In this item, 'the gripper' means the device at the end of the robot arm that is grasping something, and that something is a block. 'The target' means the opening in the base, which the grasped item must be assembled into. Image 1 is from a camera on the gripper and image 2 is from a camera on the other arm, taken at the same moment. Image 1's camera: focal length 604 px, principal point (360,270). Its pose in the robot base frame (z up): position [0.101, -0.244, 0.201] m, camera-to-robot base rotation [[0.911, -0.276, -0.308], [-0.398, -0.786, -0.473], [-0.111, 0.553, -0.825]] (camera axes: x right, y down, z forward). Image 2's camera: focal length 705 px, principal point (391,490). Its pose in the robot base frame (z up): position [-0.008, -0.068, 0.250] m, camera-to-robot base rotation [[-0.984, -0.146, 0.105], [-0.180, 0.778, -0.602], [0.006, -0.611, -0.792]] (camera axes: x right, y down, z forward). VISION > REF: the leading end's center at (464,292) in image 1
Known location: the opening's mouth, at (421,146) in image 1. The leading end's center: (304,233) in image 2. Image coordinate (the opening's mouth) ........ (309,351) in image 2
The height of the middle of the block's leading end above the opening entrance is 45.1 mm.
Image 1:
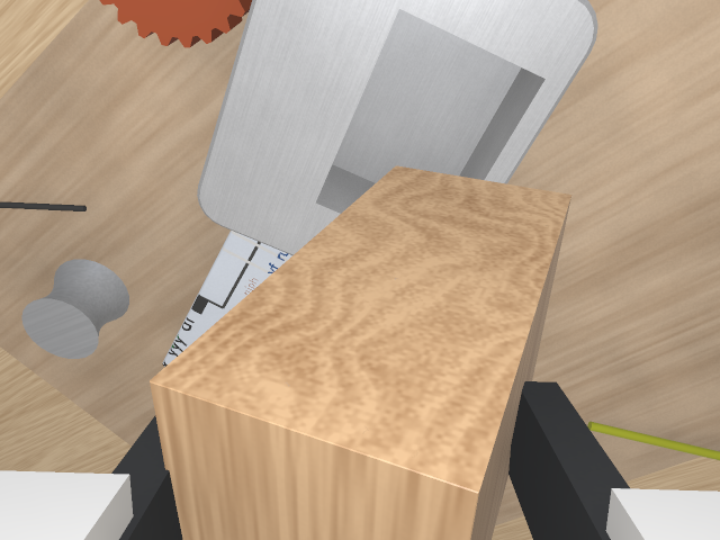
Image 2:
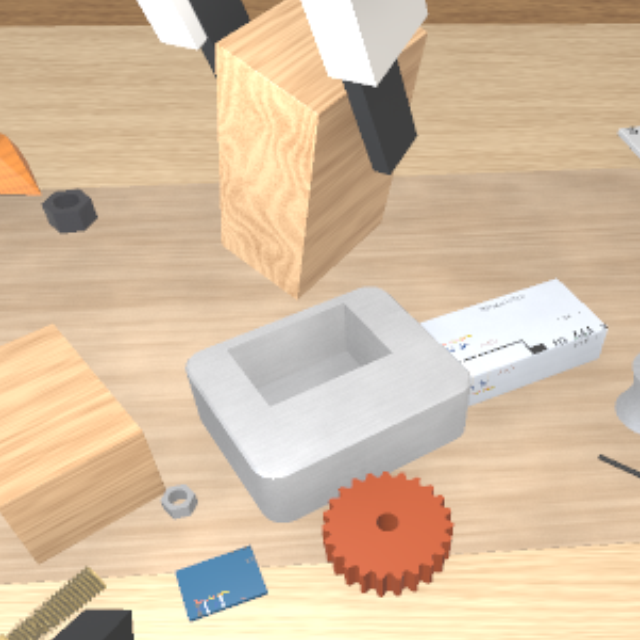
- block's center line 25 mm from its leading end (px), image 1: (435,347)
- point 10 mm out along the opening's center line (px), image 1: (420,159)
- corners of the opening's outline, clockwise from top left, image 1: (399,8), (545,79), (438,255), (315,202)
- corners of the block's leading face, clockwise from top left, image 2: (221,245), (311,172), (381,222), (297,300)
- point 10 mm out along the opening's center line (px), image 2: (307,334)
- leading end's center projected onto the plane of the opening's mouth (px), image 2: (313,318)
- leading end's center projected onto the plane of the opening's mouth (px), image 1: (460,207)

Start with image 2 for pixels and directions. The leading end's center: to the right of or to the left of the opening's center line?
right

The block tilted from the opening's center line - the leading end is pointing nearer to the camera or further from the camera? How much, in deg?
15° further

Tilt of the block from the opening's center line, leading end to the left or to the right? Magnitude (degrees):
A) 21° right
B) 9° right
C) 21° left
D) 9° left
D

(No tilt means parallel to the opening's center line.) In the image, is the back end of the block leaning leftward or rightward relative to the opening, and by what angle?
Rightward, 9°

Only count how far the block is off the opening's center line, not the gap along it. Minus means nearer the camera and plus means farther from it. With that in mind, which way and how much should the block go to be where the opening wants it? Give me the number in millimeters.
-23.4 mm

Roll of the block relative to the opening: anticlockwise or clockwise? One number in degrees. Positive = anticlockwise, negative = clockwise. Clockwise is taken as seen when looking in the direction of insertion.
22

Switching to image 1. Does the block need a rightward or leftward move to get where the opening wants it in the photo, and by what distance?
Leftward, 11.7 mm
